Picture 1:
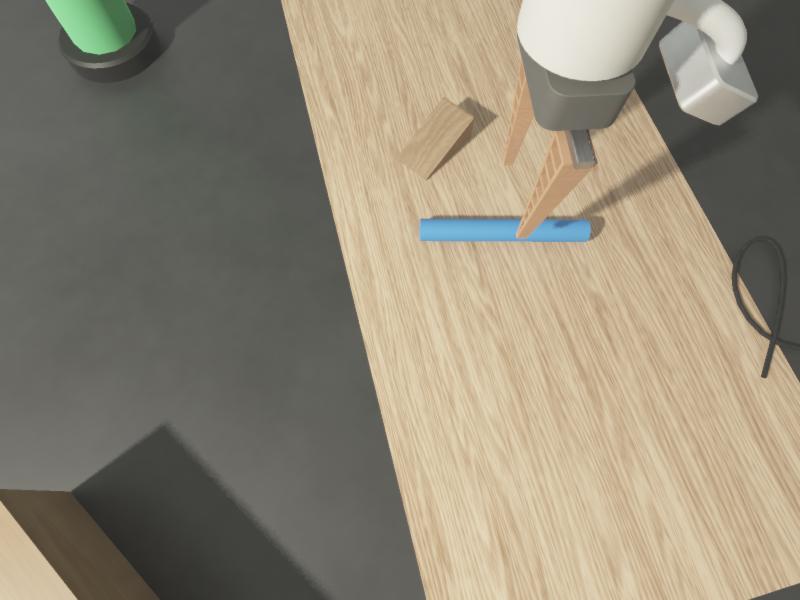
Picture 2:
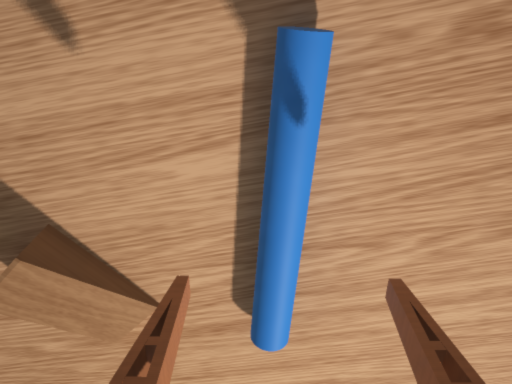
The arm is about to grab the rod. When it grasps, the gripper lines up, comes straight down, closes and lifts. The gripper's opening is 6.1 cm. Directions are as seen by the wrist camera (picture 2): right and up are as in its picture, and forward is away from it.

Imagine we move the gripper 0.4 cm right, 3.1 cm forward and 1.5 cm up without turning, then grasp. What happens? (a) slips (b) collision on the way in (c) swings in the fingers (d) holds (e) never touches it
e

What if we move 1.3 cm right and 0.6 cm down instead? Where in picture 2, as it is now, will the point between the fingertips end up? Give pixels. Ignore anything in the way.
(329, 304)

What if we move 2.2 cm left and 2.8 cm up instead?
(216, 195)

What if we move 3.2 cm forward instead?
(281, 266)

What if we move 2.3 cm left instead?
(214, 286)
